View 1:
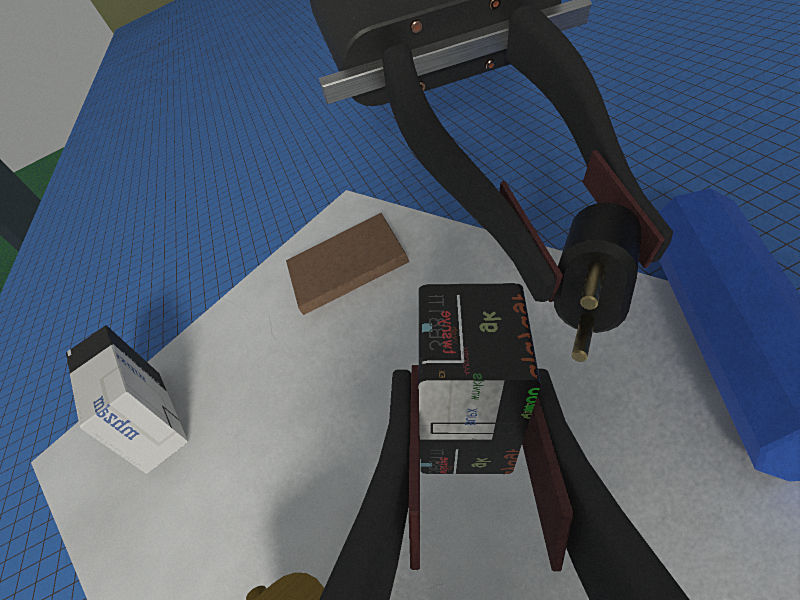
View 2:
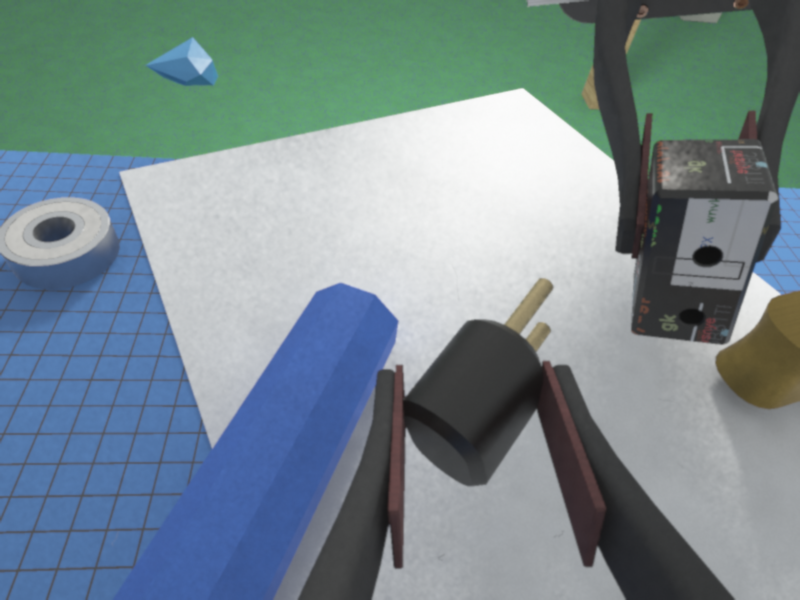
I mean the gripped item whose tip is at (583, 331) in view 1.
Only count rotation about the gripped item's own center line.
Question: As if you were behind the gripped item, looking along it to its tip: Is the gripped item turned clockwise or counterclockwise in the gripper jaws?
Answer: counterclockwise
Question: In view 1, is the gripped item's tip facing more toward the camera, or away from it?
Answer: toward
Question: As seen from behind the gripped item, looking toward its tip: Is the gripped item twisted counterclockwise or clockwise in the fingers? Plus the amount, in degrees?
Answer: counterclockwise, 10°
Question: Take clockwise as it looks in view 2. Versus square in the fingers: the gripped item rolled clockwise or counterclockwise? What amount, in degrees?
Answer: counterclockwise, 10°
